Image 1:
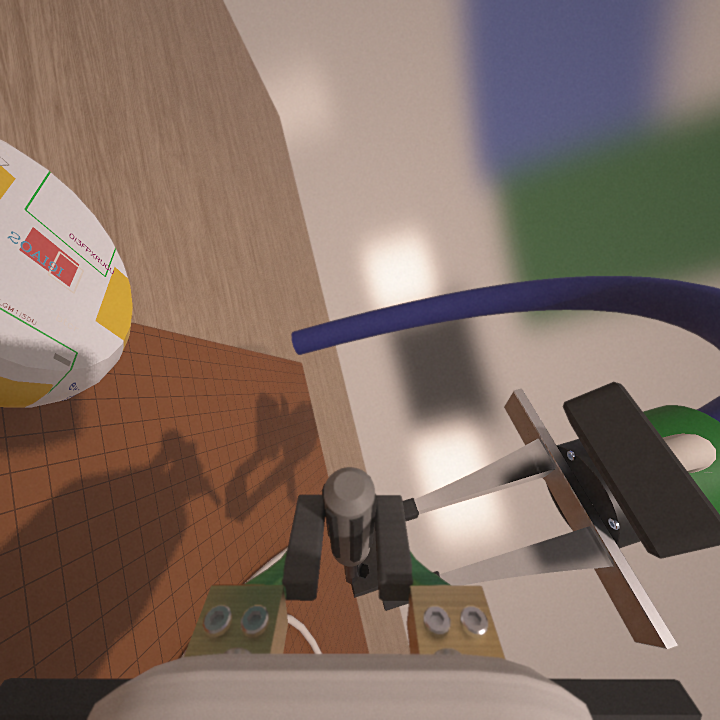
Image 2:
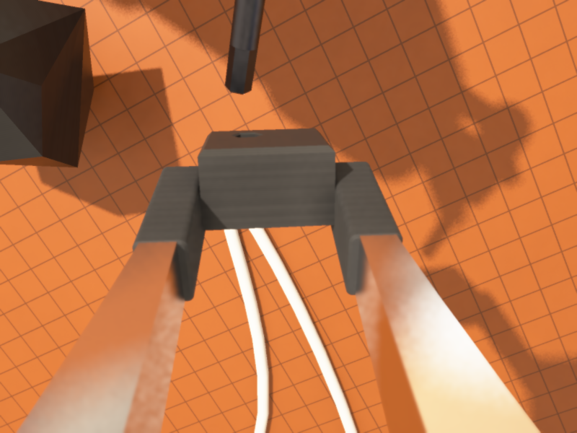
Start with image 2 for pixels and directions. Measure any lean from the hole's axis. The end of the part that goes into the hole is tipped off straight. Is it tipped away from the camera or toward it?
away

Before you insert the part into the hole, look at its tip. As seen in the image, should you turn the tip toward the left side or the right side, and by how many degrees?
The right side, 10 degrees

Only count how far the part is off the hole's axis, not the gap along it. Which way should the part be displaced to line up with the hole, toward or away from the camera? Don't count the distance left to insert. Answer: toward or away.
toward

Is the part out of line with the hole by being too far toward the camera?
No

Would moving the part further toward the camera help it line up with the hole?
Yes

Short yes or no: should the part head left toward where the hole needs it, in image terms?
No

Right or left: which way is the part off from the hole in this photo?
It's off to the left.
